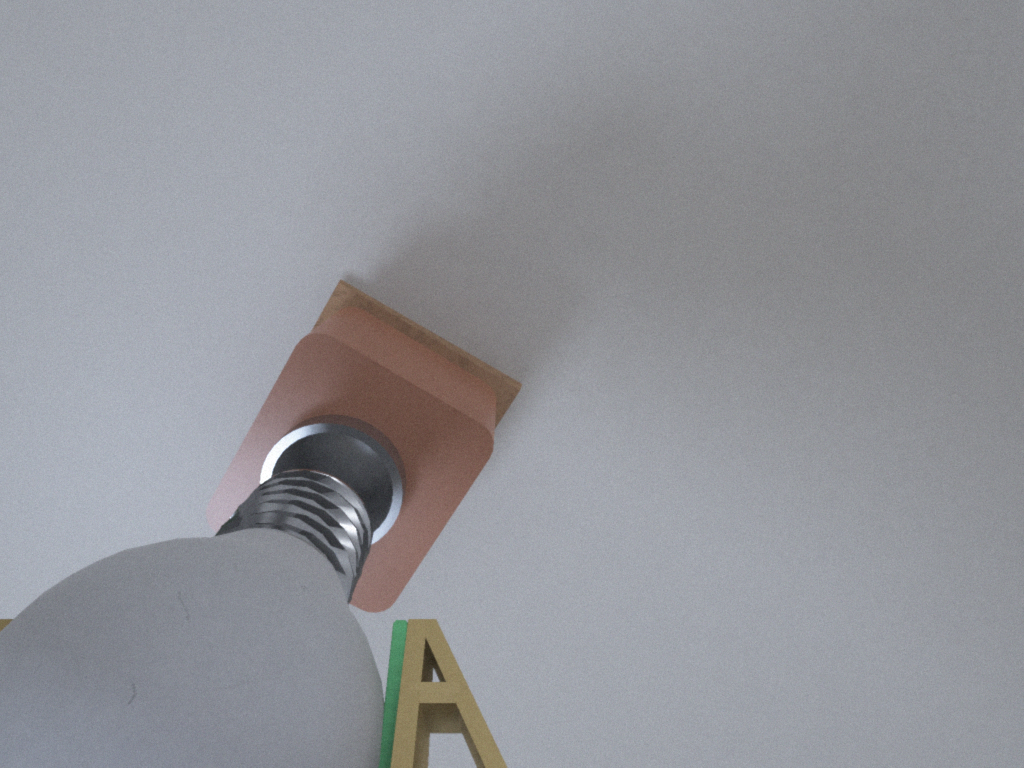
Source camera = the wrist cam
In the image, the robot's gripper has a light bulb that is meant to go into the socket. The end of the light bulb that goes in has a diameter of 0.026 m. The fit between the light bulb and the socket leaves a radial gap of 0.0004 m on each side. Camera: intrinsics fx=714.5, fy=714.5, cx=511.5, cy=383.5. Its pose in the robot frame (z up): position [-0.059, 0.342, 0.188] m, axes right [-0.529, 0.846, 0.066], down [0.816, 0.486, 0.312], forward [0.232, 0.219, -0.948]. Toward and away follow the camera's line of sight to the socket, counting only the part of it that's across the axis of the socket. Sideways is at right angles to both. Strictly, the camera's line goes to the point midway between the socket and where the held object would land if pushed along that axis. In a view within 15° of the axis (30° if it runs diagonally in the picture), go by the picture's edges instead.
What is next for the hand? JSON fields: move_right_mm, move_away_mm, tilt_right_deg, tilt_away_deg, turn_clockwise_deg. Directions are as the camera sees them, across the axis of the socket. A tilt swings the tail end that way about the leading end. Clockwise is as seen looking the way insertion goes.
{"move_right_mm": 0.4, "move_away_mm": -0.2, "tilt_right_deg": 0, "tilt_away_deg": 0, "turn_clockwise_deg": 0}
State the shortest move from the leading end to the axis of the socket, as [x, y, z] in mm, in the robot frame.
[-0.2, 0.4, 0.0]
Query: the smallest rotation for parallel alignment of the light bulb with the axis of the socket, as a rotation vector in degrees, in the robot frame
[0, 0, 0]
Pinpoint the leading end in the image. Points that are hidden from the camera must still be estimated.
(308, 526)
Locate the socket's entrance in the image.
(331, 490)
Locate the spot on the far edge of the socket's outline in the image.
(304, 537)
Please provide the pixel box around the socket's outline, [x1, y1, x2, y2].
[270, 432, 392, 544]
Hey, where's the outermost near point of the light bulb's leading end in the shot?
(336, 479)
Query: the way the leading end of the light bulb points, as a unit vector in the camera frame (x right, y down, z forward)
[0.00, -0.28, 0.96]
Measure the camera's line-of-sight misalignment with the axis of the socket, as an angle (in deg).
28°
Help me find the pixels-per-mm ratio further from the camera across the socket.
4.2
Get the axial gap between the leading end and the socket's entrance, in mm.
17.2 mm
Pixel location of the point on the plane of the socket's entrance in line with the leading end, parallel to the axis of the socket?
(329, 489)
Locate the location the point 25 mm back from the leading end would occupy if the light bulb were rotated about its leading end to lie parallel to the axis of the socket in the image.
(267, 598)
